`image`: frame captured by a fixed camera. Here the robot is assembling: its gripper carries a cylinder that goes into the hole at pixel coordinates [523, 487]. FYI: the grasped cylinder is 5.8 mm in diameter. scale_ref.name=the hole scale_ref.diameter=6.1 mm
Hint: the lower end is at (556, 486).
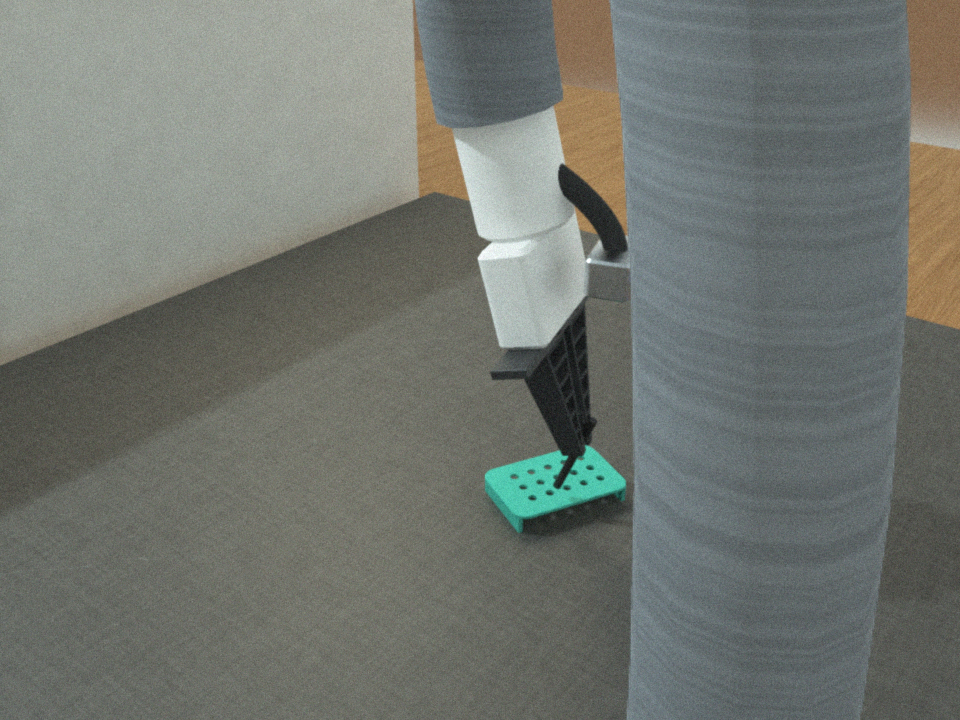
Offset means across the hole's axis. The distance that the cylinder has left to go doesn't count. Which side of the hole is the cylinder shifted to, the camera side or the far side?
The camera side, 10.1 mm.
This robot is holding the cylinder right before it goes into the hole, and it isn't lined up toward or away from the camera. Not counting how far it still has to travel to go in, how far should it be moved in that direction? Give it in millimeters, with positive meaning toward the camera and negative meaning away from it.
-10.1 mm
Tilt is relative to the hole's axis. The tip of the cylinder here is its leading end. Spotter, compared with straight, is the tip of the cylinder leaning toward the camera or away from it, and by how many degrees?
Away from the camera, 6.6°
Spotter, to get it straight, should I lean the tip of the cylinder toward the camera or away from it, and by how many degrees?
Toward the camera, 6.6°
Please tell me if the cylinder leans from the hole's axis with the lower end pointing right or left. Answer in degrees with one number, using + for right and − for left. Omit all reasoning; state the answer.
-19.5
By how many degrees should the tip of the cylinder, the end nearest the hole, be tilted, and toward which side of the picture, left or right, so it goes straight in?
19.5° to the right
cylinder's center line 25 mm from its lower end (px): (571, 460)
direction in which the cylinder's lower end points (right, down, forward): [-0.32, 0.75, 0.58]
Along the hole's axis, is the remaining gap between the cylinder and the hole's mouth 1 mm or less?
no
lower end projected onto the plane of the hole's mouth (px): (556, 497)
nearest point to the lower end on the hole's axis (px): (523, 475)
